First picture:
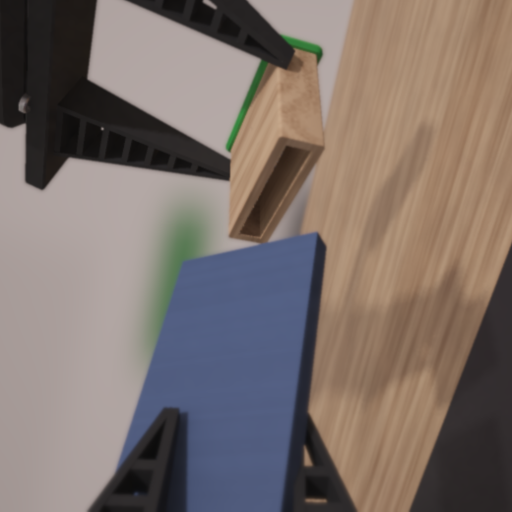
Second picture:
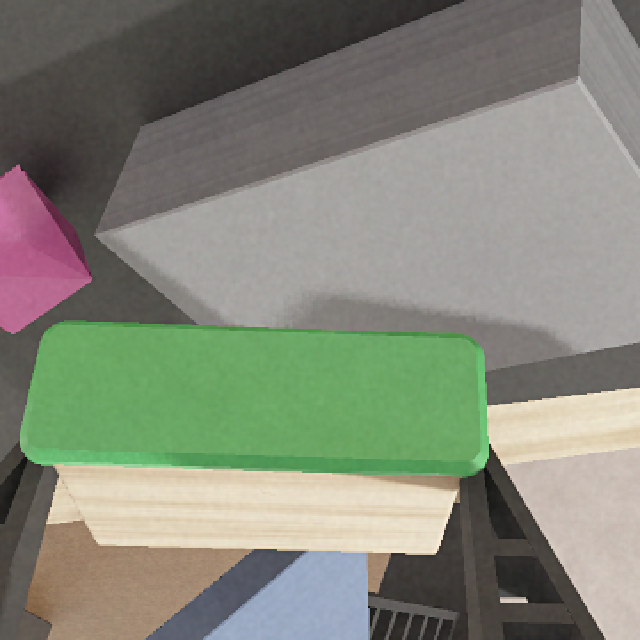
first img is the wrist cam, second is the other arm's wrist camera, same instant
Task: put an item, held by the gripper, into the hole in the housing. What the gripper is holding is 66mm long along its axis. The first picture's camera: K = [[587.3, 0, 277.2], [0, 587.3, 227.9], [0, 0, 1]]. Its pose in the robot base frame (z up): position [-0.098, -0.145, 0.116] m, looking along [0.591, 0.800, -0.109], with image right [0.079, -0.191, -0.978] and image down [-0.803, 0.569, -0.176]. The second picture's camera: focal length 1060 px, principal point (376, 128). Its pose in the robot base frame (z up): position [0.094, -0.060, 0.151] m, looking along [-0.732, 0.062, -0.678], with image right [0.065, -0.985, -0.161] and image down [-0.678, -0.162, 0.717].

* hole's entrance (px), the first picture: (272, 196)
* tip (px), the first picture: (252, 253)
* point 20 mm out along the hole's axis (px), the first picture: (273, 277)
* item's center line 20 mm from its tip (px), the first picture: (233, 338)
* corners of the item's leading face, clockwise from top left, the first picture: (183, 260), (317, 230), (327, 245), (194, 273)
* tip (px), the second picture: (252, 573)
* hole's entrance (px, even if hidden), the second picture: (270, 502)
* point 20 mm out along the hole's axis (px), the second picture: (275, 555)
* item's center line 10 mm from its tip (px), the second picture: (259, 611)
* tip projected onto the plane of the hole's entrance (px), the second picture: (247, 538)
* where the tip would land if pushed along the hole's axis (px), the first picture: (252, 199)
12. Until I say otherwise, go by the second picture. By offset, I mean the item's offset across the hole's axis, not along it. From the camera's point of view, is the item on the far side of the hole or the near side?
The near side
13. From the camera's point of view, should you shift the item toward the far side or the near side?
The far side
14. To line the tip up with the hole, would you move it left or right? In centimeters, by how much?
0.3 cm right
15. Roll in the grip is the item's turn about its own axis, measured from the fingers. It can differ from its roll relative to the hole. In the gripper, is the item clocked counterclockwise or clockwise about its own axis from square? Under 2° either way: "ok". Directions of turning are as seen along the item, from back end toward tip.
counterclockwise
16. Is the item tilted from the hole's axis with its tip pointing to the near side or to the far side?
far side
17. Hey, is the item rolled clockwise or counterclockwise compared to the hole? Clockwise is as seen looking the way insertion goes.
clockwise
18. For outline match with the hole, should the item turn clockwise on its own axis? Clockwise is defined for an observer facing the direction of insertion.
no
